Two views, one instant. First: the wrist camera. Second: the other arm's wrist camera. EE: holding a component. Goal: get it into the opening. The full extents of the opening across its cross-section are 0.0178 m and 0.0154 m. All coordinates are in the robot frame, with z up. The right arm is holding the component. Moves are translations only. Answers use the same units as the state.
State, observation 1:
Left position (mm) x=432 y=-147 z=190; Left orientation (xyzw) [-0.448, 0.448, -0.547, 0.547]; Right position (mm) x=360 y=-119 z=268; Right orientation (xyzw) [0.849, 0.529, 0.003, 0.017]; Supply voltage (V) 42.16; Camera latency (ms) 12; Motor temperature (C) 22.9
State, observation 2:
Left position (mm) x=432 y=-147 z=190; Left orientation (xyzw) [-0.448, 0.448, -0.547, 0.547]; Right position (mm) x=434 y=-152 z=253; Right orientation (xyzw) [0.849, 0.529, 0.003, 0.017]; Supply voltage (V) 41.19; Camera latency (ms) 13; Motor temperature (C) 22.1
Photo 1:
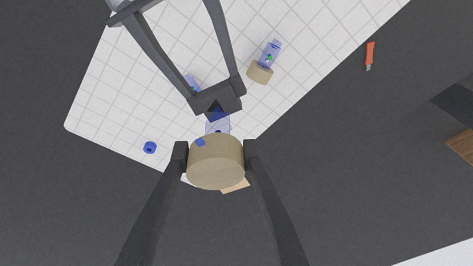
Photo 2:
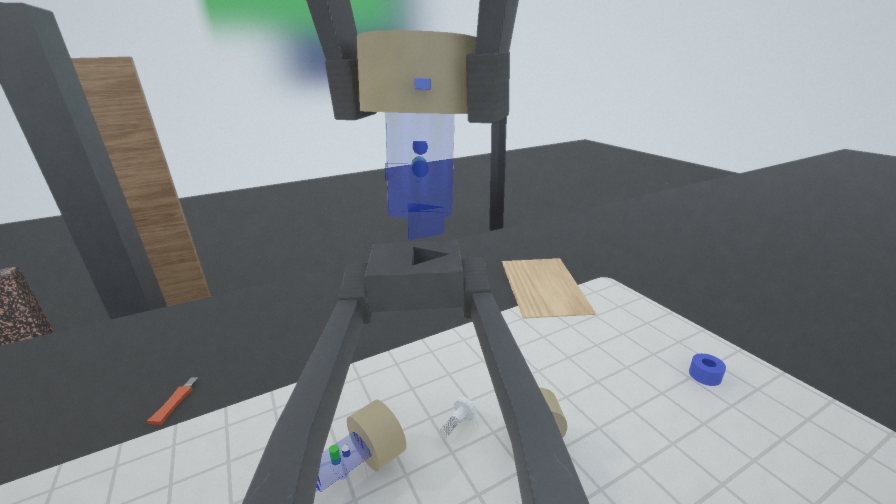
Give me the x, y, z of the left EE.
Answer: x=432 y=-147 z=190

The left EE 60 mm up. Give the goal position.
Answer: x=432 y=-147 z=250

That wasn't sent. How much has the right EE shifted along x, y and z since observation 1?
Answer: x=74 y=-33 z=-15
